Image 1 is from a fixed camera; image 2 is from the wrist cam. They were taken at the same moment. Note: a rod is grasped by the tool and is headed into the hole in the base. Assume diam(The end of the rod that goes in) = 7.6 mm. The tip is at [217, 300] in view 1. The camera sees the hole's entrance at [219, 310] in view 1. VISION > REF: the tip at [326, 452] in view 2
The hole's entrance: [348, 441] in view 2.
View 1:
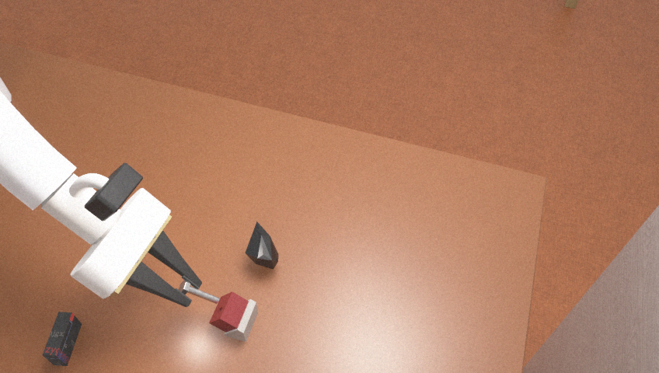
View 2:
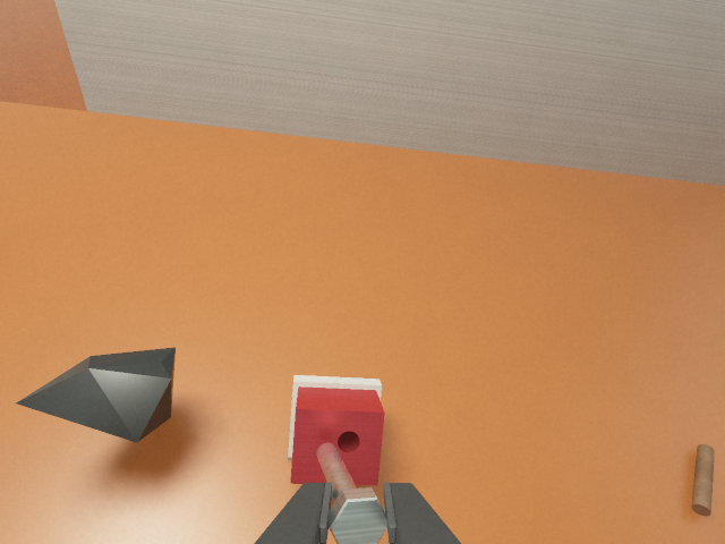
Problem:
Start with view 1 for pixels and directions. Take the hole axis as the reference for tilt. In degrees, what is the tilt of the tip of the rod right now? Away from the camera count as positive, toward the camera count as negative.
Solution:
+9°
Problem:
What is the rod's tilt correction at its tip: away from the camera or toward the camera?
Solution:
The tip needs 9° toward the camera.
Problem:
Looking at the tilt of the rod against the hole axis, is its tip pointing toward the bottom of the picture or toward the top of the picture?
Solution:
up
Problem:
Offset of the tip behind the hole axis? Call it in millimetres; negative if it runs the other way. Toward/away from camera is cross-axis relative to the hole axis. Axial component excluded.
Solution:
+4
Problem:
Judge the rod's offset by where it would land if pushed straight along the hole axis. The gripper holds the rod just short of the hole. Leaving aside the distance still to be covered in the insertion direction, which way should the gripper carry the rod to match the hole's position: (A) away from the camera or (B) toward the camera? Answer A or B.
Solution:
B
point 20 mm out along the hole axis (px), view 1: [205, 302]
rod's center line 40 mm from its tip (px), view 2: [354, 512]
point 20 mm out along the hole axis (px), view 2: [352, 470]
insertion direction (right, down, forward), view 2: [-0.10, -0.10, 0.99]
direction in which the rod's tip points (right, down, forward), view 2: [-0.27, -0.02, 0.96]
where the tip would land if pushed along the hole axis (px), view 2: [326, 443]
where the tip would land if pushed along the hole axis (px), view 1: [222, 303]
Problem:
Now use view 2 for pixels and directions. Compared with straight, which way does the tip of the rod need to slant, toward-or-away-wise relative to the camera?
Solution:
Toward the camera
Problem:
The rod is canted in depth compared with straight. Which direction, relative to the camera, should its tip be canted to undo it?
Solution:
Toward the camera
